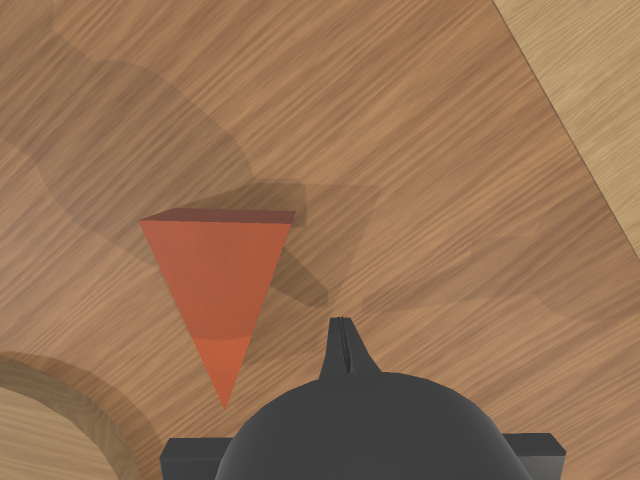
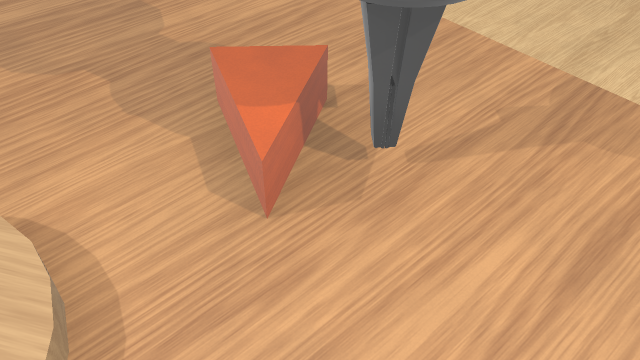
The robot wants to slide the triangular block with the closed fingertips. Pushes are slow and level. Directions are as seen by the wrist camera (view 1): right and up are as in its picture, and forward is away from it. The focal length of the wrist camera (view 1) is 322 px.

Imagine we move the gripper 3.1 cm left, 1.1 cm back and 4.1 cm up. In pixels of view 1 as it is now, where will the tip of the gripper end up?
(265, 230)

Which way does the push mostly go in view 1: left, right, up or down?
up

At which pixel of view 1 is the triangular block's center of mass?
(228, 277)

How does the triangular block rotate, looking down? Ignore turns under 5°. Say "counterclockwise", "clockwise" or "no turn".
counterclockwise

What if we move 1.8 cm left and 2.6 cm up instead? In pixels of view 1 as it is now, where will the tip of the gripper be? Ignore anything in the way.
(297, 265)
